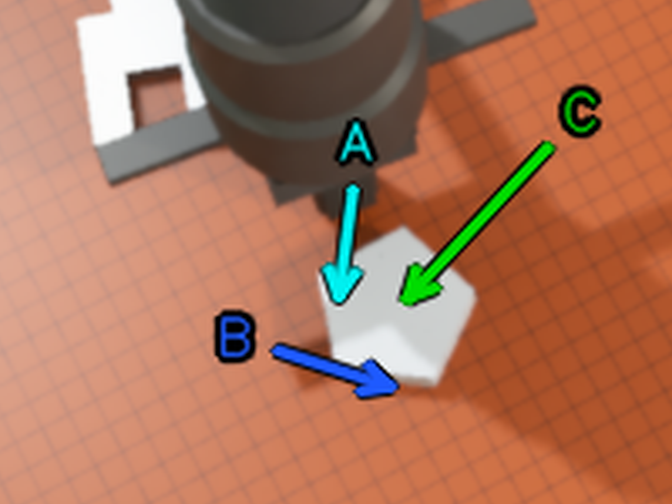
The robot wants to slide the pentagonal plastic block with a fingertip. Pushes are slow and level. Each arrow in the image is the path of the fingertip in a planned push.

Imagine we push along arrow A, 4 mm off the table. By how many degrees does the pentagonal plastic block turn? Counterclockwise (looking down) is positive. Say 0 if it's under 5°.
21

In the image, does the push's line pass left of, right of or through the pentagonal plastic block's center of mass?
Left of it

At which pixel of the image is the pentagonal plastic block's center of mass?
(394, 312)

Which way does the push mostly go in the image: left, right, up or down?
down

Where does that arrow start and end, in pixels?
From (353, 189) to (338, 297)
